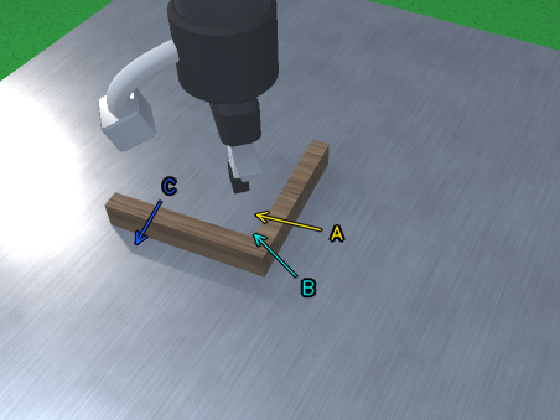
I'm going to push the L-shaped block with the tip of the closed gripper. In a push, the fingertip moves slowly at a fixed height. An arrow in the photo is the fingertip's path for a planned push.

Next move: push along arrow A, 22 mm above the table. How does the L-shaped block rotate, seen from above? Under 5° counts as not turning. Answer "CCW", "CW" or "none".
none
